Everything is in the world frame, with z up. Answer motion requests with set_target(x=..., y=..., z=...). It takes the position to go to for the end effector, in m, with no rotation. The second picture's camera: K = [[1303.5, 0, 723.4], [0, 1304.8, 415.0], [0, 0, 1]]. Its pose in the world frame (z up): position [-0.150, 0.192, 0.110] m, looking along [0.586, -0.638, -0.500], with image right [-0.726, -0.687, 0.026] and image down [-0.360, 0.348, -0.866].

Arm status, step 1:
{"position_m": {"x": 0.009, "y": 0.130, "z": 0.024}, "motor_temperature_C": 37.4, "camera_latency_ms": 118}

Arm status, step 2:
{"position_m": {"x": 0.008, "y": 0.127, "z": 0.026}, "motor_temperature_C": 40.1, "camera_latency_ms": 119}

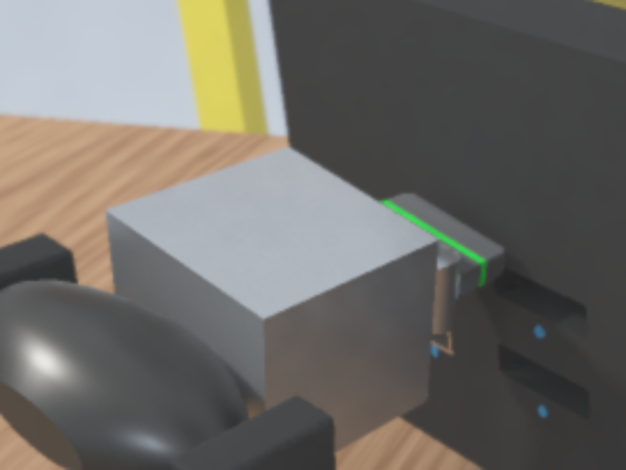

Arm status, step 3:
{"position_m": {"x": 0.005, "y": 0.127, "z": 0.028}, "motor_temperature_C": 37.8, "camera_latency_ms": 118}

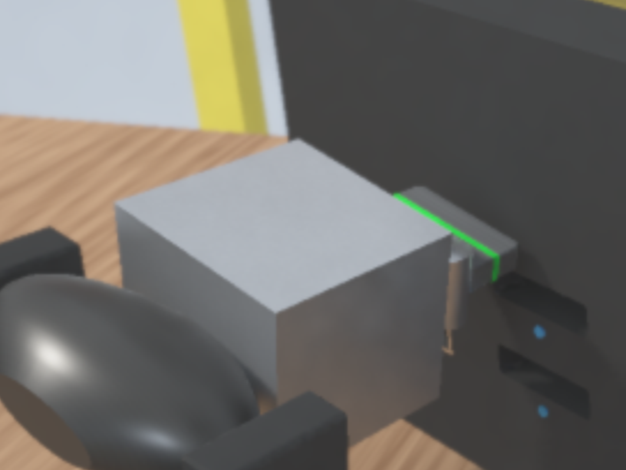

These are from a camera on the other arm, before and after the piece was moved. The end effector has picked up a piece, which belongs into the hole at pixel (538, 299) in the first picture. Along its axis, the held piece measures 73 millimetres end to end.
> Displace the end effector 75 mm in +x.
set_target(x=0.080, y=0.127, z=0.028)
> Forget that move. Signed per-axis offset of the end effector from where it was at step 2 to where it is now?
{"x": -0.003, "y": 0.000, "z": 0.002}
